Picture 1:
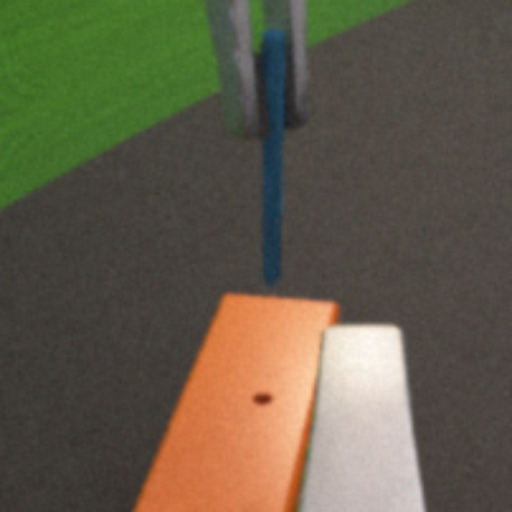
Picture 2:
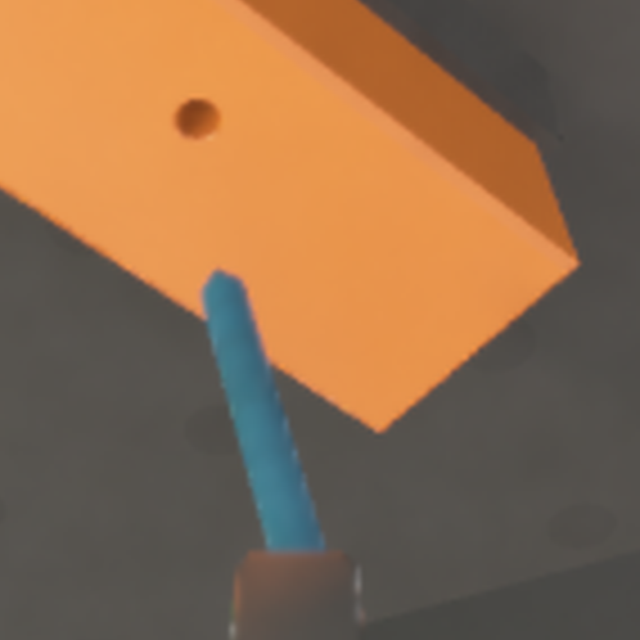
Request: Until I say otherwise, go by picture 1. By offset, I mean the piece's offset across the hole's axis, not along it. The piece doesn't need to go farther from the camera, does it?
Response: No, it doesn't.
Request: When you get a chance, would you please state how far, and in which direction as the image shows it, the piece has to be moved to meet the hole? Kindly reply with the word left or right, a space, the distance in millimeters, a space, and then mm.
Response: left 2.6 mm
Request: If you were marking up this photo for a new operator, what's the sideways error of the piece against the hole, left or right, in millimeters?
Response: Right, 2.6 mm
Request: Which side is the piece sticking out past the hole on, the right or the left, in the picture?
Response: right
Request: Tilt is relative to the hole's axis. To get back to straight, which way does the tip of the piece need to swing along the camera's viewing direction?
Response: Toward the camera
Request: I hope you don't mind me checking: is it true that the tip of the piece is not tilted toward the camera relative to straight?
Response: Yes
